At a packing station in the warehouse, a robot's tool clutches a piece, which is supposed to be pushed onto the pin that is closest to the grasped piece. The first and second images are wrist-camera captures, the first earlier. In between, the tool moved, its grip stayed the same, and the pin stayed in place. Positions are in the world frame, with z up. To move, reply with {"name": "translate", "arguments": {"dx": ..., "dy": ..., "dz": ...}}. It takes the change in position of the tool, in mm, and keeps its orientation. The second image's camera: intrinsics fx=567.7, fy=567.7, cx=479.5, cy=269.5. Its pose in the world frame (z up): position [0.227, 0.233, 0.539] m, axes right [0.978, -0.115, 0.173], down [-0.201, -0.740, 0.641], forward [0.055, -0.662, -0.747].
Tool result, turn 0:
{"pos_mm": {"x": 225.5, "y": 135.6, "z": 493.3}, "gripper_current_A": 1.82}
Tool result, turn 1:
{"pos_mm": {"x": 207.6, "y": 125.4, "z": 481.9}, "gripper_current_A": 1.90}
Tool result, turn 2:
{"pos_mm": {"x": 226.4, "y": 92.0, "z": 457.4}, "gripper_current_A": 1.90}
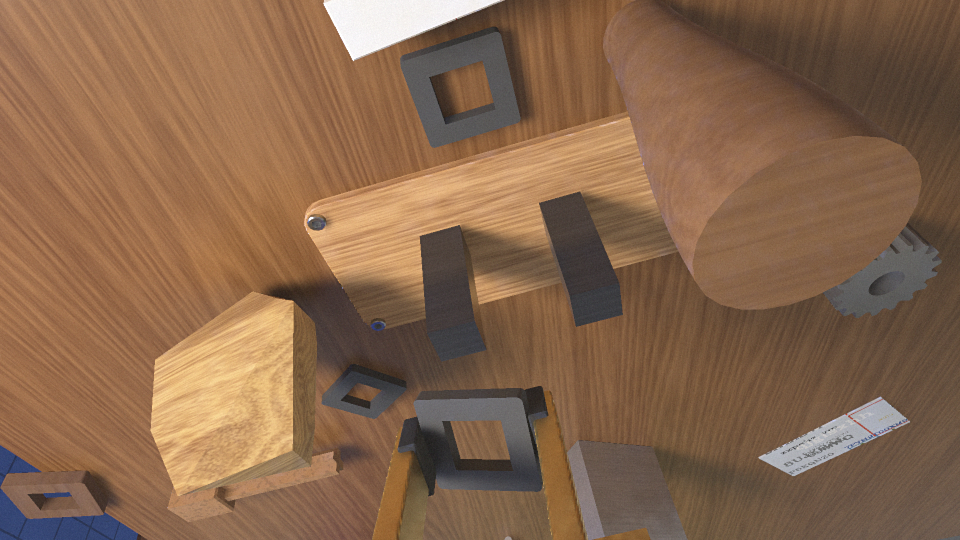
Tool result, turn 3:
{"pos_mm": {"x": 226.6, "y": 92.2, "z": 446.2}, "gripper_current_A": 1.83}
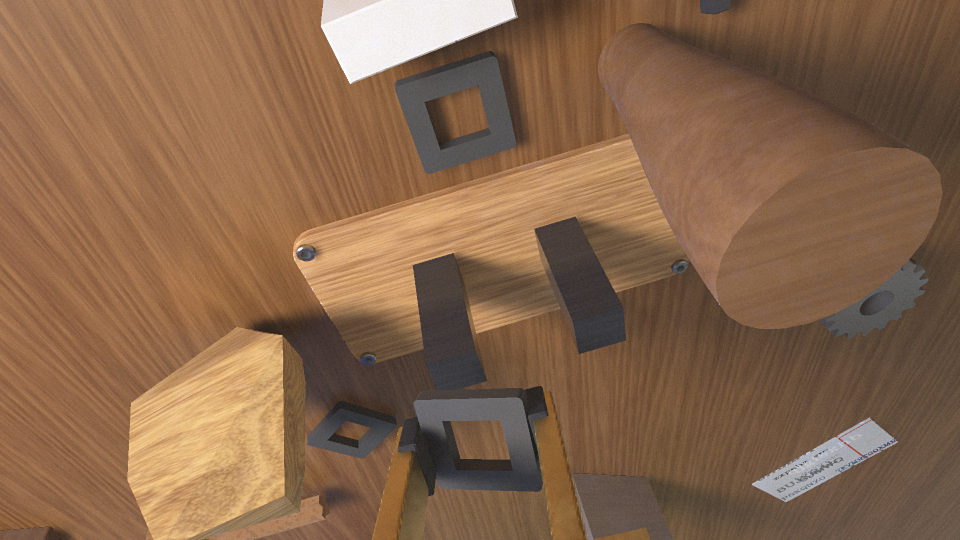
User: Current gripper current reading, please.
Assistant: 1.83 A
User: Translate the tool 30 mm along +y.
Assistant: {"name": "translate", "arguments": {"dx": 0.0, "dy": 30.0, "dz": 0.0}}
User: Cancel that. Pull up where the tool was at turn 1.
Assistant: {"x": 207.6, "y": 125.4, "z": 481.9}
